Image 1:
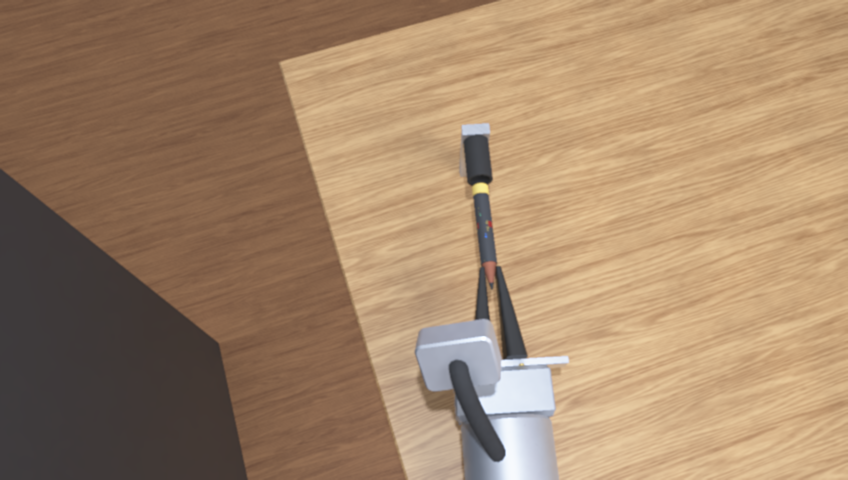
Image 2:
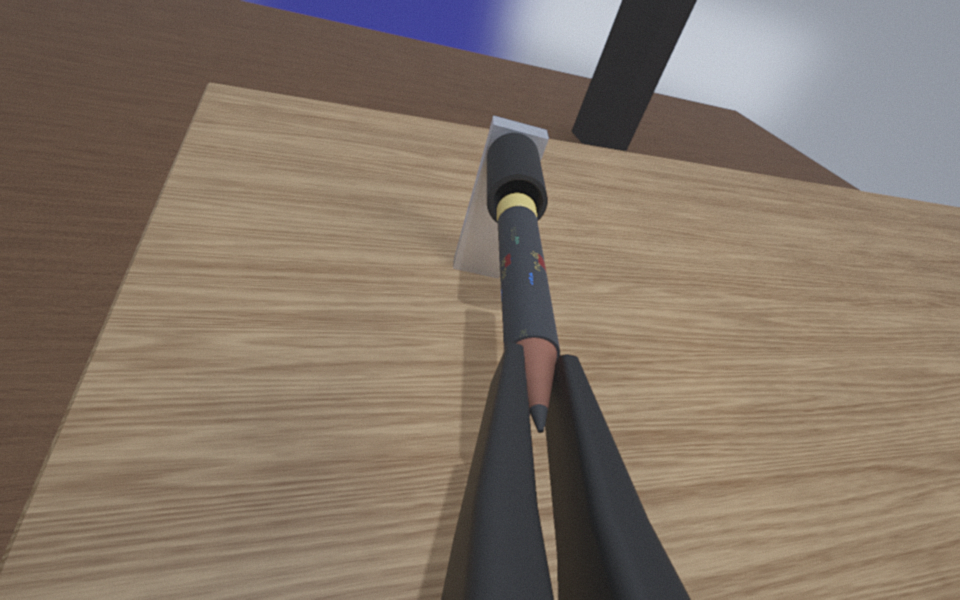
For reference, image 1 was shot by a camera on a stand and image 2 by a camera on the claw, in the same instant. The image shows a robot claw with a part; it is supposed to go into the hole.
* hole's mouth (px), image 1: (480, 180)
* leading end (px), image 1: (479, 186)
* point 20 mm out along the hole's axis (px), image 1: (482, 199)
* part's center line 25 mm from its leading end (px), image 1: (482, 210)
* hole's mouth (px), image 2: (517, 202)
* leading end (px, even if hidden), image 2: (516, 209)
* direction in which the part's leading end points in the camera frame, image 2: [0.00, -0.63, 0.78]
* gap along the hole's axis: 6.3 mm
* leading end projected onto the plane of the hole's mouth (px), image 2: (515, 202)
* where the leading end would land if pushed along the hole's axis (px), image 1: (479, 180)
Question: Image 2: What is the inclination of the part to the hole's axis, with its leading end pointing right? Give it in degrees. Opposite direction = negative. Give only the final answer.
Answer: -1
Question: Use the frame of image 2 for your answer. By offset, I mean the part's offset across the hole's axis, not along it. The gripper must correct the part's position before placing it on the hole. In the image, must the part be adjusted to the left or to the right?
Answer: To the right
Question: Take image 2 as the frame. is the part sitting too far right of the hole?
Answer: no
